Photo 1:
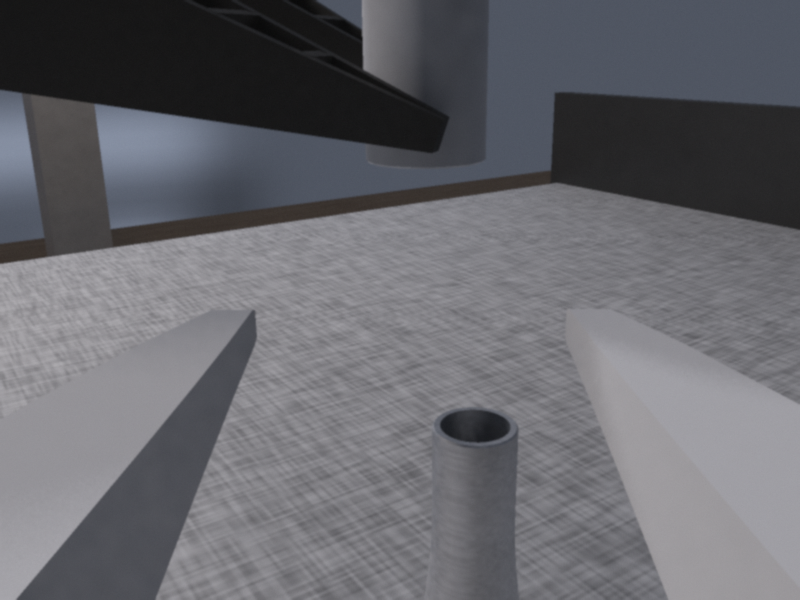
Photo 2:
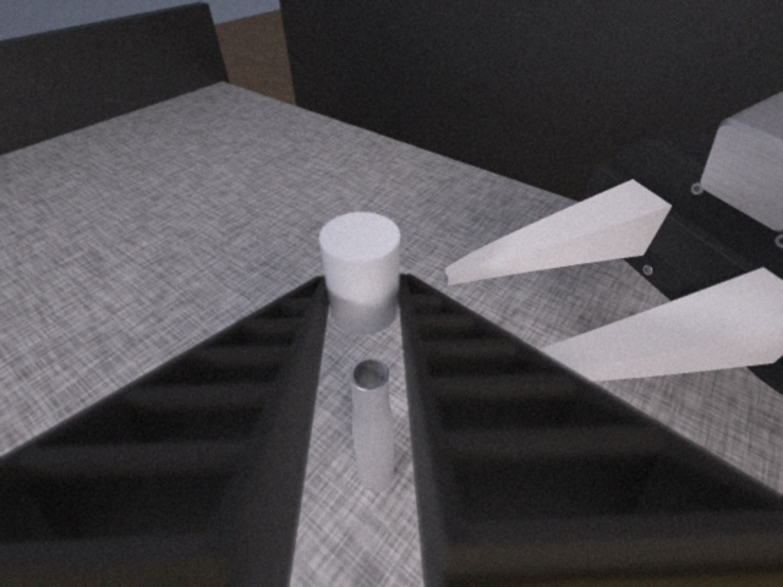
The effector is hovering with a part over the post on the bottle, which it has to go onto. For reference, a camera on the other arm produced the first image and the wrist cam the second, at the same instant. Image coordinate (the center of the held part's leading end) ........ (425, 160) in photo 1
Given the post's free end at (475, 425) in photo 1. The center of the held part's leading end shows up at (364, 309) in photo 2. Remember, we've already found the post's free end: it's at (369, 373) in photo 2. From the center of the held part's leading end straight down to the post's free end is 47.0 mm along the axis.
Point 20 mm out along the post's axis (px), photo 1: (477, 320)
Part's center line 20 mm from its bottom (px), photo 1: (425, 30)
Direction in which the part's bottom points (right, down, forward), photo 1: [0.01, 0.95, 0.31]
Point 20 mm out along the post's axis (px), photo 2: (367, 341)
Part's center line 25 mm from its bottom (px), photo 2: (360, 240)
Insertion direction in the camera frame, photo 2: [0.00, 0.70, 0.72]
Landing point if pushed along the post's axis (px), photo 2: (370, 393)
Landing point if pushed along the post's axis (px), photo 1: (426, 420)

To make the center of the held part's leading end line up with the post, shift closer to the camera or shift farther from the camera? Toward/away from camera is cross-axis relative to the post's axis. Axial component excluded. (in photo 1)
Closer

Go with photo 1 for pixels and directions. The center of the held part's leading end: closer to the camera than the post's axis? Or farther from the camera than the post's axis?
Farther

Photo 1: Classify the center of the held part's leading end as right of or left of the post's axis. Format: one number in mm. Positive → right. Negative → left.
-8.8

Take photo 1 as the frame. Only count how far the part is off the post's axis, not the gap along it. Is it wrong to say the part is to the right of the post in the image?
Yes
